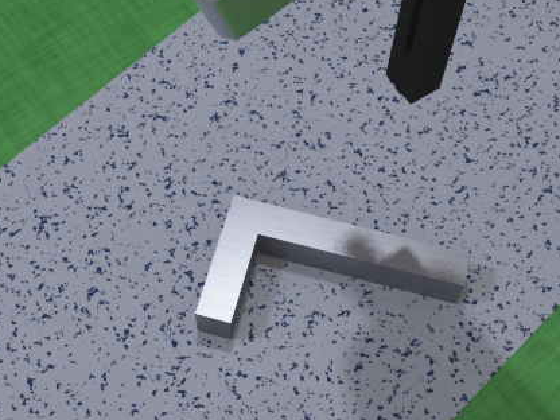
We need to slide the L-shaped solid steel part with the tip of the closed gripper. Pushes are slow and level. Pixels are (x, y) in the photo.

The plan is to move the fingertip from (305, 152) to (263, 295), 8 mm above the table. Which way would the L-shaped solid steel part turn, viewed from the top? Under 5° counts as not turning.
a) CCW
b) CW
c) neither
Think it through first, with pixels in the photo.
In the photo, it goes mostly down.
The center of mass is at (311, 258).
The push's line passes left of the center of mass.
Pushing down, left of the center of mass, turns it counterclockwise.
Answer: a
